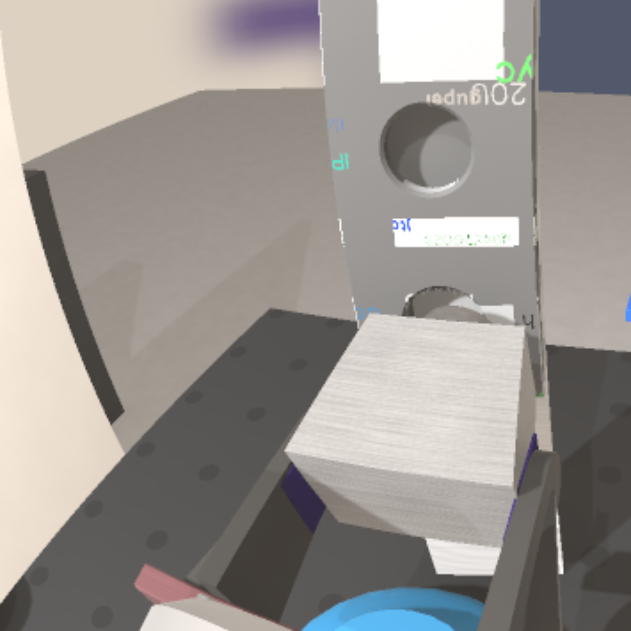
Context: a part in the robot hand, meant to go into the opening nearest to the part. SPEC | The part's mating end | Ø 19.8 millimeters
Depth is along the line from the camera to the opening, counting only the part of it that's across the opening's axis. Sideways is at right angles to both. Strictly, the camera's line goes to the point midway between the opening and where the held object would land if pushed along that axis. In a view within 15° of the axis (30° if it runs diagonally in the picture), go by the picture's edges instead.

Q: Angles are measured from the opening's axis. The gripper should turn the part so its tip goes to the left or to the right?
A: So the tip goes to the left.

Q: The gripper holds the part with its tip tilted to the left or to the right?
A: The tip is tilted to the right.

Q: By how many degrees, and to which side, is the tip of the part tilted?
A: 3° to the right

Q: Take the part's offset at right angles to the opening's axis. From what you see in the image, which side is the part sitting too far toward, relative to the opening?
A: The right

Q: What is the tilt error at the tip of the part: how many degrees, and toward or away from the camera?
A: 18° toward the camera
